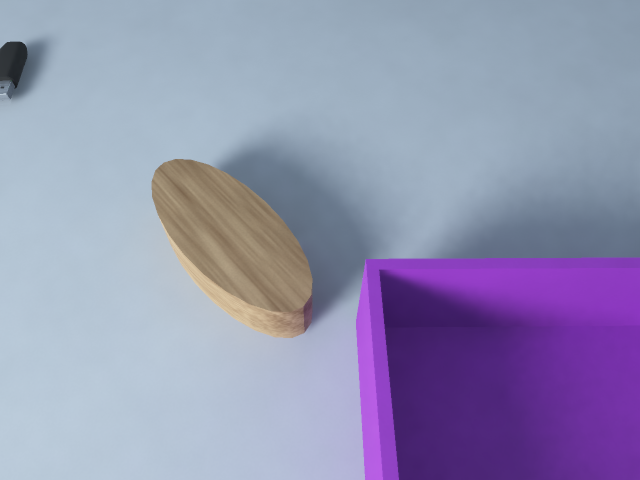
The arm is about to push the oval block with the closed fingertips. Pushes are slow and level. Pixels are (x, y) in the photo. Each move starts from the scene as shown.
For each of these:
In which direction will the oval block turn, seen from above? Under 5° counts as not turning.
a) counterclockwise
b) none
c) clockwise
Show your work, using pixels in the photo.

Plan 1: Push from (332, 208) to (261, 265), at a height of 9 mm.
Center of mass: (230, 243)
Looking along the push, its line passes 16 mm left of the center of mass.
Pushing on the left turns it clockwise.
Answer: c

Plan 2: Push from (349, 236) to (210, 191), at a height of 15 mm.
Center of mass: (230, 243)
Looking along the push, its line passes 20 mm right of the center of mass.
Pushing on the right turns it counterclockwise.
Answer: a

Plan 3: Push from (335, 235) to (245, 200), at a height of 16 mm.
Center of mass: (230, 243)
Looking along the push, its line passes 20 mm right of the center of mass.
Pushing on the right turns it counterclockwise.
Answer: a

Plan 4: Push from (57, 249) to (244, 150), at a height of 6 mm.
Center of mass: (230, 243)
Looking along the push, its line passes 46 mm left of the center of mass.
Pushing on the left turns it clockwise.
Answer: c

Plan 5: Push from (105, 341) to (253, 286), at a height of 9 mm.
Center of mass: (230, 243)
Looking along the push, its line passes 22 mm right of the center of mass.
Pushing on the right turns it counterclockwise.
Answer: a
